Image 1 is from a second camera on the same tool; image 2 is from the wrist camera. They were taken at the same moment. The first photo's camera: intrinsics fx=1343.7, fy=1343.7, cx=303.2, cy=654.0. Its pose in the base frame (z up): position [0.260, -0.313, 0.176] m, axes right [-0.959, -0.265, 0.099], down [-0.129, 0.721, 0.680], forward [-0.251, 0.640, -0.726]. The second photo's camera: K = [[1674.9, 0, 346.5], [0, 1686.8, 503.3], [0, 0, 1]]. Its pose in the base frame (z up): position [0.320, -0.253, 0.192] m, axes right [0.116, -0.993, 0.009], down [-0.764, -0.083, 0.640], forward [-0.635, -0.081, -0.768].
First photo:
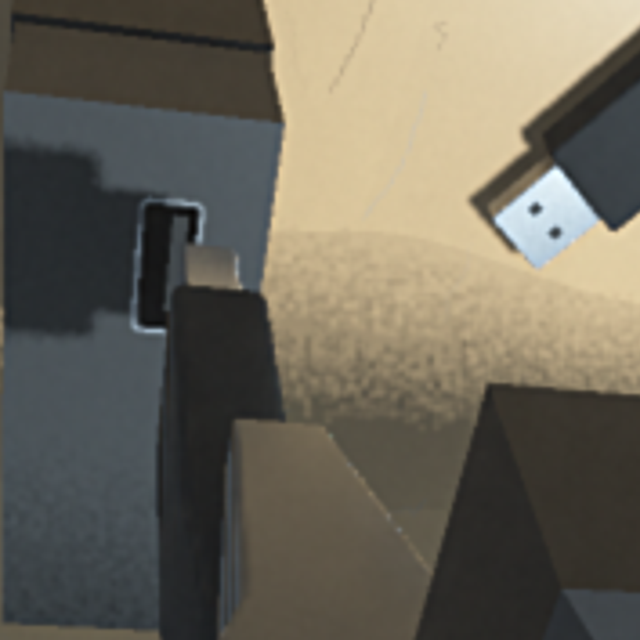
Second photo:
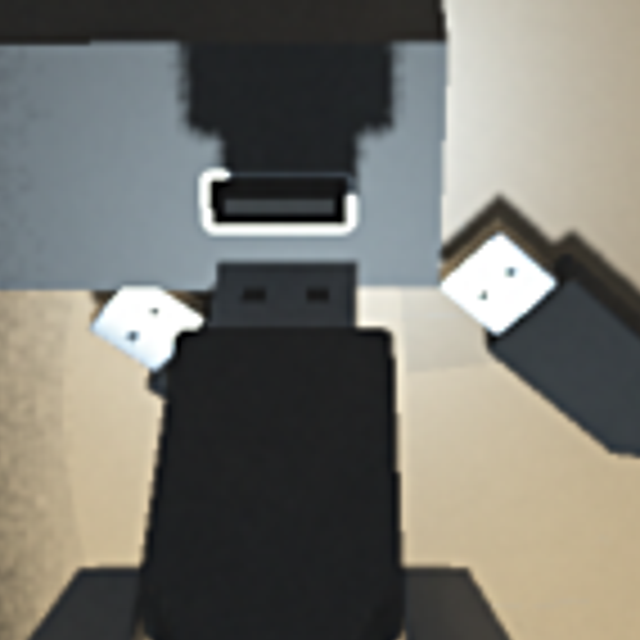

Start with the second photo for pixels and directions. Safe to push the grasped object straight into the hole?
Not yet. Move the grasped object 1.1 mm left and 2.7 mm closer to the camera. Then push it straight in.
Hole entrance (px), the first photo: [166, 268]
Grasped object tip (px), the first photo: [202, 308]
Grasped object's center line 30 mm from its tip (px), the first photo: [220, 518]
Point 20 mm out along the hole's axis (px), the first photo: [172, 384]
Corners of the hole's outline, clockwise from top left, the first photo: [144, 200], [200, 206], [187, 331], [134, 327]
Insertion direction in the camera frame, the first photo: [-0.10, -0.68, 0.73]
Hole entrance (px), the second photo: [278, 201]
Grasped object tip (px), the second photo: [288, 281]
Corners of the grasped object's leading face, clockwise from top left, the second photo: [217, 258], [358, 258], [358, 303], [219, 303]
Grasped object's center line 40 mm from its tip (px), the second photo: [272, 603]
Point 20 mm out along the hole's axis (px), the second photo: [273, 329]
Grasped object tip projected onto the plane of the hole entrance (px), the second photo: [290, 229]
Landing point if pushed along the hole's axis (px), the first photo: [197, 262]
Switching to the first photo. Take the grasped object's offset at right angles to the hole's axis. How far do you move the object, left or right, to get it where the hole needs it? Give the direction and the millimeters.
2.9 mm left
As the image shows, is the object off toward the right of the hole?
Yes
